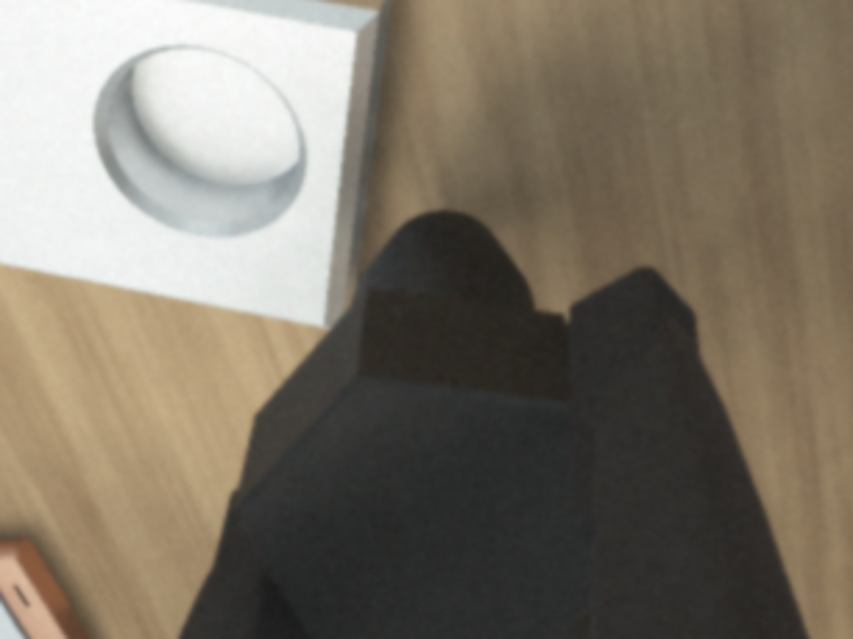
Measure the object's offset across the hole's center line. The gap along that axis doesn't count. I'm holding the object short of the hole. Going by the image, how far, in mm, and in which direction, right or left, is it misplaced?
30.2 mm, right

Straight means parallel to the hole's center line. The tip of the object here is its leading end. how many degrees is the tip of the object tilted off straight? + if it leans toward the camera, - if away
-8°

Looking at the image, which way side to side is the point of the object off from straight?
Left

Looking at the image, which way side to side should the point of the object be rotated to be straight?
Right

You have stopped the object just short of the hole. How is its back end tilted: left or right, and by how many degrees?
Right, 5°

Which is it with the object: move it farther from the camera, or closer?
Move it closer to the camera, 1.6 mm.

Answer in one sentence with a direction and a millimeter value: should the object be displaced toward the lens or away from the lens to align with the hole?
It should be displaced 1.6 mm toward the lens.
